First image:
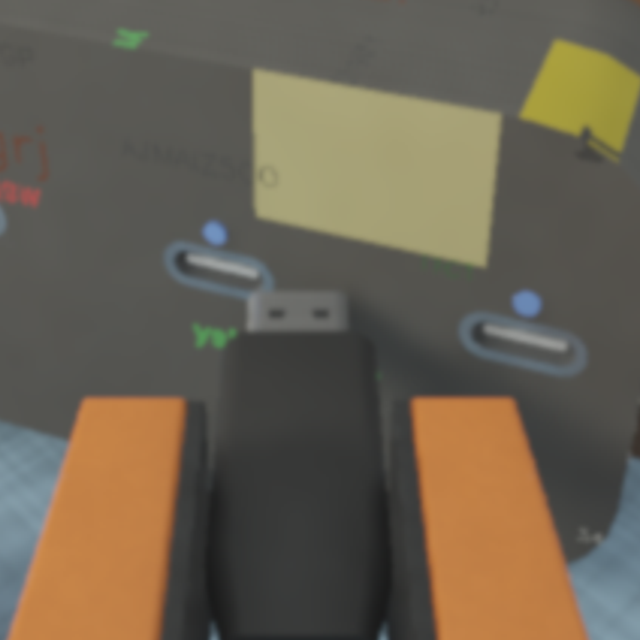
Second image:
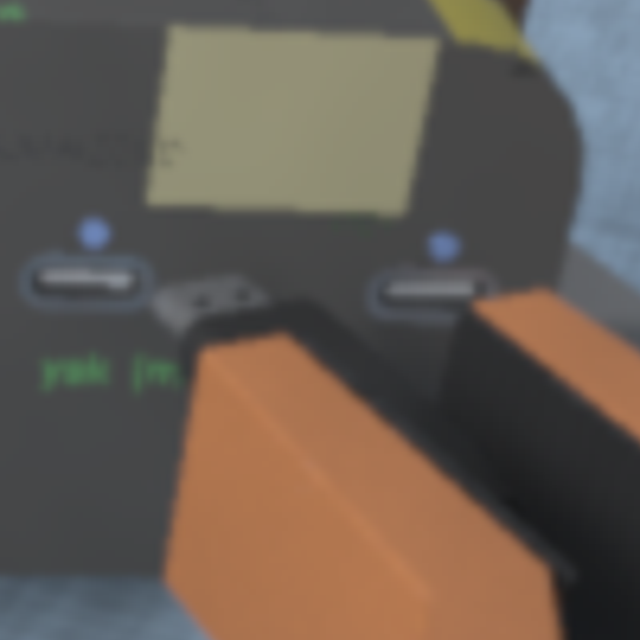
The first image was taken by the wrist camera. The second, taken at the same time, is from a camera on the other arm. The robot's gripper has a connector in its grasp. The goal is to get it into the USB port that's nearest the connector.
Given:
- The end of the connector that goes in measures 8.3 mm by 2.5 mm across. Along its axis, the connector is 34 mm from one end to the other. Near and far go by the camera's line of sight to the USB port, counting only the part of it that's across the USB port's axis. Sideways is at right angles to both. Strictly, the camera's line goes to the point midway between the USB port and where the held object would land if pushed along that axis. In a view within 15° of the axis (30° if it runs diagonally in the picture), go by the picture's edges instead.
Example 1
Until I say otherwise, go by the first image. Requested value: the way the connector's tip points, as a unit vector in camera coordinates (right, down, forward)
[0.00, -0.52, 0.85]
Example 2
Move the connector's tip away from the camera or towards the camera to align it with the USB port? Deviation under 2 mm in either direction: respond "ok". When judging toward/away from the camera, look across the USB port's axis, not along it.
away
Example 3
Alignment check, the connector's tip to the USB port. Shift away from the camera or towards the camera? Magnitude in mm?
3.9 mm away
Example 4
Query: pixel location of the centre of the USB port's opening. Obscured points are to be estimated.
[218, 271]
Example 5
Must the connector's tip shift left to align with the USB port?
yes
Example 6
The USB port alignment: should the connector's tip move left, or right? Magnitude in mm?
7.1 mm left
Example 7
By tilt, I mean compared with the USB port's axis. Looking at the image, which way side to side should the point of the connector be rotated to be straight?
Right
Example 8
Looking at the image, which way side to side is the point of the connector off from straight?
Left
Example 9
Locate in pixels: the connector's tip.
[298, 300]
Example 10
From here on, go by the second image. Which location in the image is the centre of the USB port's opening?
[87, 282]
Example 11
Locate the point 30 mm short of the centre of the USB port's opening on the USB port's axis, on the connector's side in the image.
[147, 498]
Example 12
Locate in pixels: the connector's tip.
[197, 293]
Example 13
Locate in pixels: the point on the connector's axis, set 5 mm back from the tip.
[232, 324]
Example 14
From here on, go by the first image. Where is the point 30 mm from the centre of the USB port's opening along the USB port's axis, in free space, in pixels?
[34, 521]
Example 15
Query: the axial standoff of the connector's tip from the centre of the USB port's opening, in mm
1.6
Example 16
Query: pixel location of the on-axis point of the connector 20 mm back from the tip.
[298, 481]
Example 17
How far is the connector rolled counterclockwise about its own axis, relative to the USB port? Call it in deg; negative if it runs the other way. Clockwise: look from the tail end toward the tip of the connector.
0
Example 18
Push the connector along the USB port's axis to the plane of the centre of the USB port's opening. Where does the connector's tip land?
[305, 289]
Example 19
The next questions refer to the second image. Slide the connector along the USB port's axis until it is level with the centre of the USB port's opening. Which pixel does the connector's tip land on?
[194, 284]
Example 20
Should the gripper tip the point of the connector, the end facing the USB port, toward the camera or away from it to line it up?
Away from it
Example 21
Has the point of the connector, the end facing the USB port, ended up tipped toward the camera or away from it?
Toward the camera
